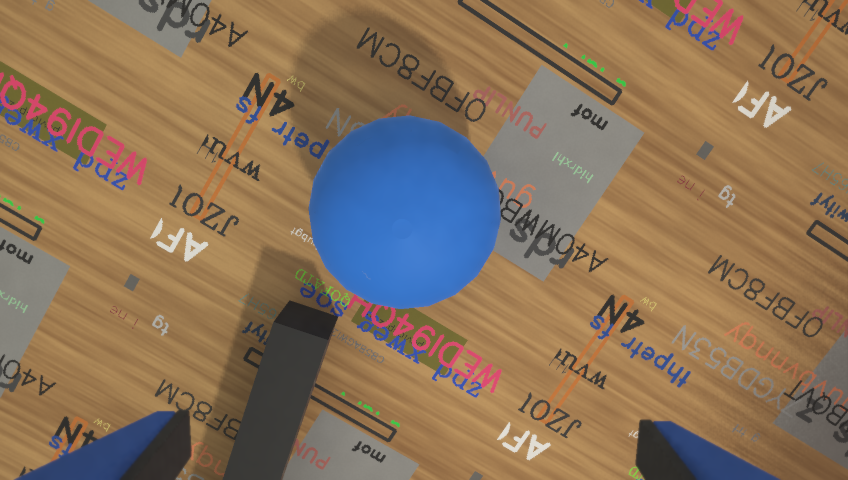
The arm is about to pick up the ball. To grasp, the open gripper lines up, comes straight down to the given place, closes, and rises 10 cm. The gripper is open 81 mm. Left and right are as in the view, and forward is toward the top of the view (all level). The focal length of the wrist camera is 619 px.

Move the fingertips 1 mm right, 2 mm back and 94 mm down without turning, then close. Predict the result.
It slips out as the fingers close.

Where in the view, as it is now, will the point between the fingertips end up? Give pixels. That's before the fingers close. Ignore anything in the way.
(420, 301)

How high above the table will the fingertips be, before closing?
46 mm

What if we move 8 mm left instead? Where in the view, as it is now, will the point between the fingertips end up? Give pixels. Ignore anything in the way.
(371, 437)

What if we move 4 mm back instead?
(414, 458)

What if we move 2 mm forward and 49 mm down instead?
(416, 335)

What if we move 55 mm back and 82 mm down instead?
(417, 467)

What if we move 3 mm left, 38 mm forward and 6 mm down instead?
(397, 224)

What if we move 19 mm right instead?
(518, 436)
